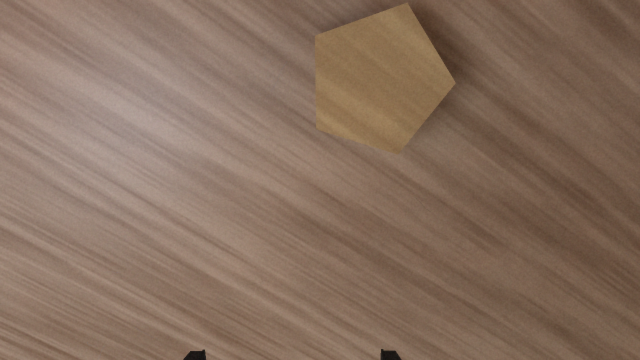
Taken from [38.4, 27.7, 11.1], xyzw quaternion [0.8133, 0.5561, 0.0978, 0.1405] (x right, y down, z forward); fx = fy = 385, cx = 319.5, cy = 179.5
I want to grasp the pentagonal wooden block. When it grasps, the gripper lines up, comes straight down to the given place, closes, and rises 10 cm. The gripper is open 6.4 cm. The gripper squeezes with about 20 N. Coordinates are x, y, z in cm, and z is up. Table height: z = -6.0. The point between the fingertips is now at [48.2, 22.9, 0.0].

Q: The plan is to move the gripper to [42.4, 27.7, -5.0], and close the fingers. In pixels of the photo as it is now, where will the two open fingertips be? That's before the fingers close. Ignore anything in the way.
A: [277, 135] and [427, 135]

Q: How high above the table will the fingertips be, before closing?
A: 1.0 cm

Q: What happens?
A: It slips out as the fingers close.
